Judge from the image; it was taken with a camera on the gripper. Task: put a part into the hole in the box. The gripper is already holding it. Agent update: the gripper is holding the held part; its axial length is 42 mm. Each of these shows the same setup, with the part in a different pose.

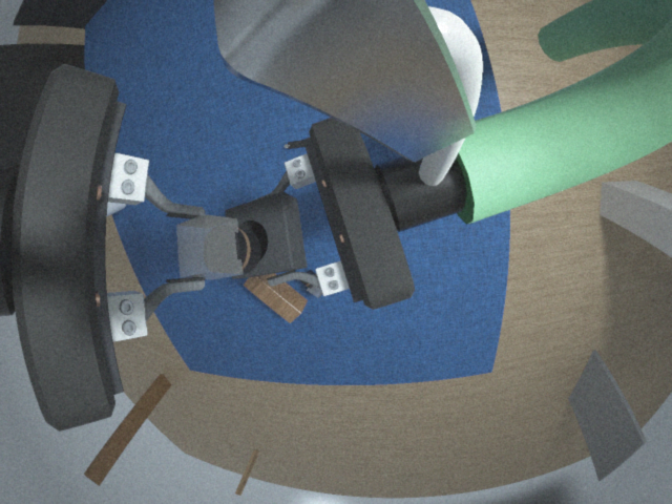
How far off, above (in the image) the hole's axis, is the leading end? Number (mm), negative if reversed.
-5.9
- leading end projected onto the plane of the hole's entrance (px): [248, 252]

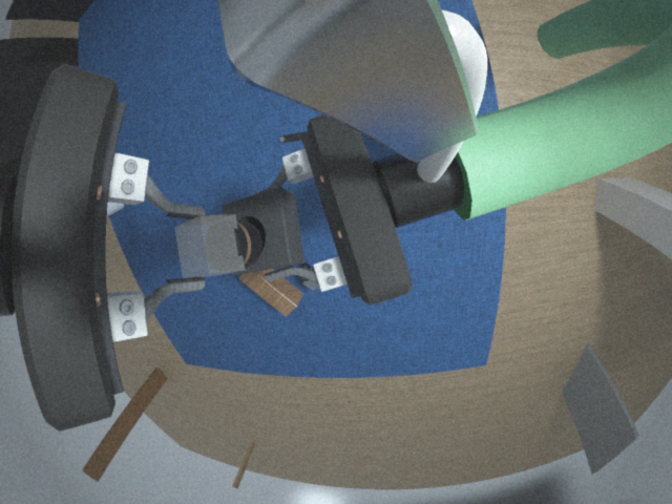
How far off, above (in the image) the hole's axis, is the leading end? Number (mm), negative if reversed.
-3.7
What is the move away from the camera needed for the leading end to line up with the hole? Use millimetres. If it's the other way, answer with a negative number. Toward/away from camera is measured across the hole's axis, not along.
2.0
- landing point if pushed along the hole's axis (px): [249, 244]

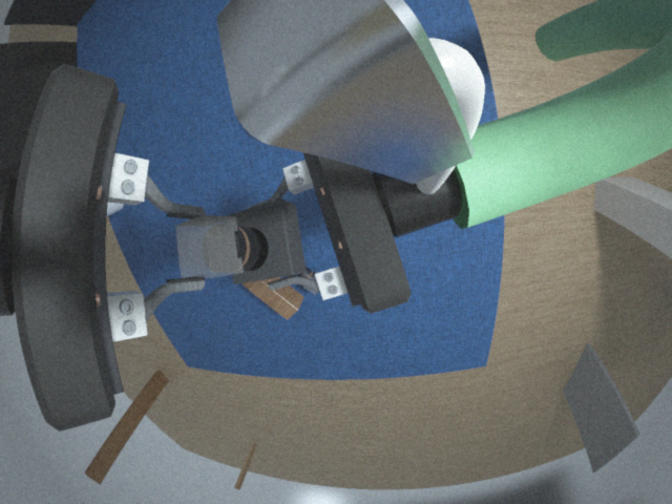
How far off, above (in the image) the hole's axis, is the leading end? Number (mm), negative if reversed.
0.0
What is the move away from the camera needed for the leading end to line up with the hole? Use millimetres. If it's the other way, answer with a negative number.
0.0
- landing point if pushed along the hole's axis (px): [249, 249]

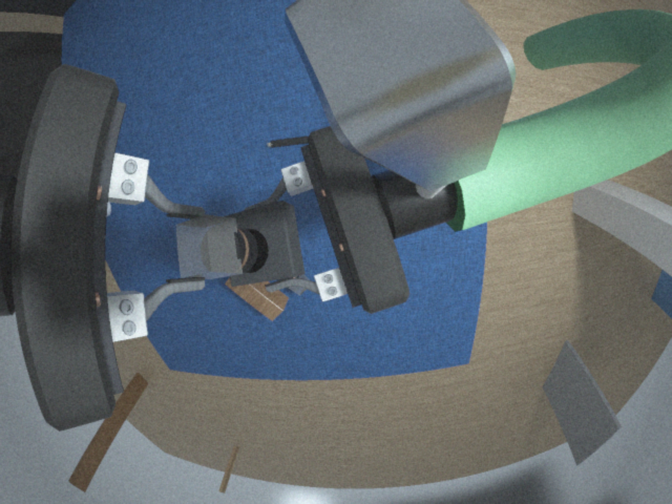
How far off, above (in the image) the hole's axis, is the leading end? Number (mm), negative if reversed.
-0.3
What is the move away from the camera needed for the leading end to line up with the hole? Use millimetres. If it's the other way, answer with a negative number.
-3.1
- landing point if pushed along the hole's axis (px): [244, 251]

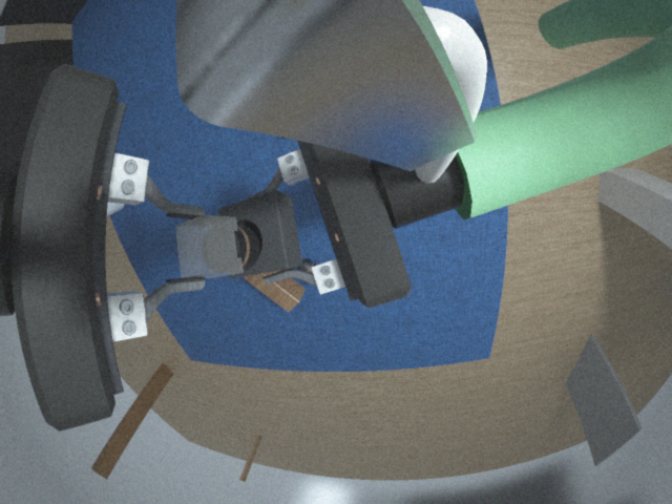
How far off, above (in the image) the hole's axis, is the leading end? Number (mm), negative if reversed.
-3.8
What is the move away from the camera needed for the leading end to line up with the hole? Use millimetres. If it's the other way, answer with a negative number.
0.4
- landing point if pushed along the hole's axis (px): [244, 248]

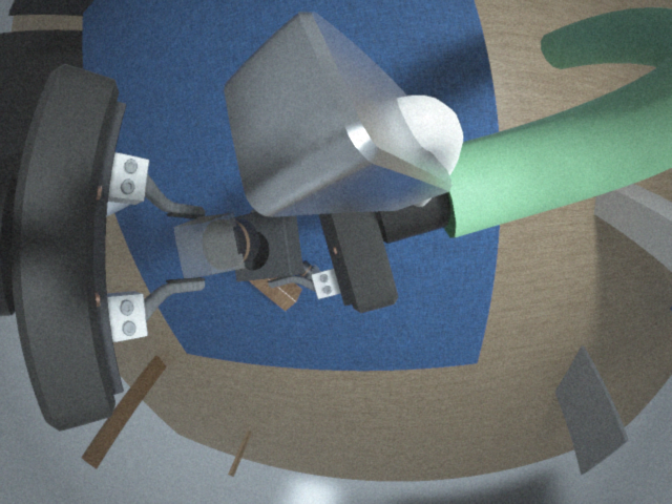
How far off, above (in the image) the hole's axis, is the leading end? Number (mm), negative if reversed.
5.7
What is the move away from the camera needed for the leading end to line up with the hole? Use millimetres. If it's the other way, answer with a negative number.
6.7
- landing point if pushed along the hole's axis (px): [260, 241]

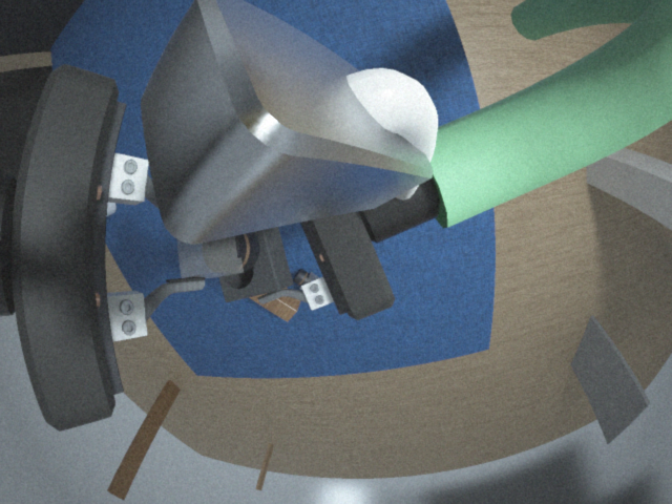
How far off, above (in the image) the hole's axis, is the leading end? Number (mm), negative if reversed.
11.3
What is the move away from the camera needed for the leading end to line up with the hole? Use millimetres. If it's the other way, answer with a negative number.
12.3
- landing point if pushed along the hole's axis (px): [249, 248]

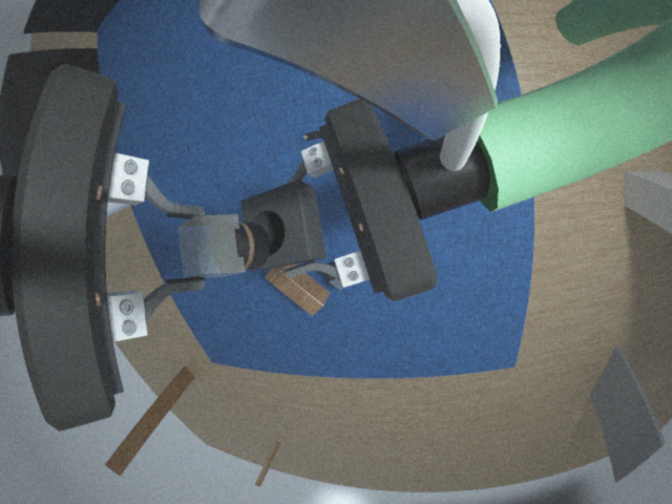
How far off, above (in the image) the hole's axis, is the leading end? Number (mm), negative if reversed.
-7.9
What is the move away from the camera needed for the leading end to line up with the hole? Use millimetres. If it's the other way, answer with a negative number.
-0.6
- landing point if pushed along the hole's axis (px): [264, 246]
